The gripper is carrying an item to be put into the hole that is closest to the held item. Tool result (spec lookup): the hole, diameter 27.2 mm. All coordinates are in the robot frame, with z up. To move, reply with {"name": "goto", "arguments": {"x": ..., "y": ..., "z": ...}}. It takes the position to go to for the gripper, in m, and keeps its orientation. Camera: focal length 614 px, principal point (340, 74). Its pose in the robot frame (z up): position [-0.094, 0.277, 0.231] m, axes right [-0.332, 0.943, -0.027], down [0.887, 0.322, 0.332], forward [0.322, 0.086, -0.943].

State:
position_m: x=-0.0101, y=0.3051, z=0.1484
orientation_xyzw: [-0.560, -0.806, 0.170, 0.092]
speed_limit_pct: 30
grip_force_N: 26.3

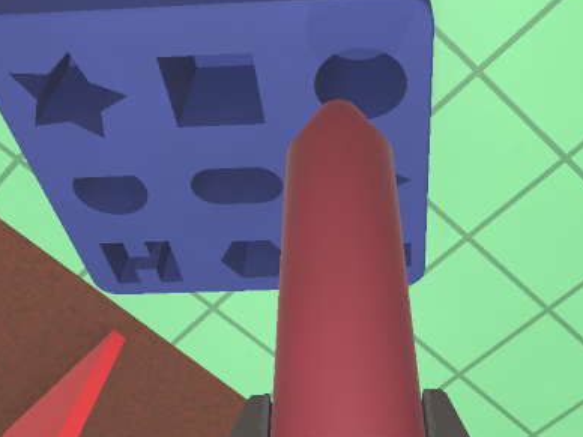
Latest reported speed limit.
30%
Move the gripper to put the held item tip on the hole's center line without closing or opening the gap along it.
{"name": "goto", "arguments": {"x": -0.0092, "y": 0.3121, "z": 0.1472}}
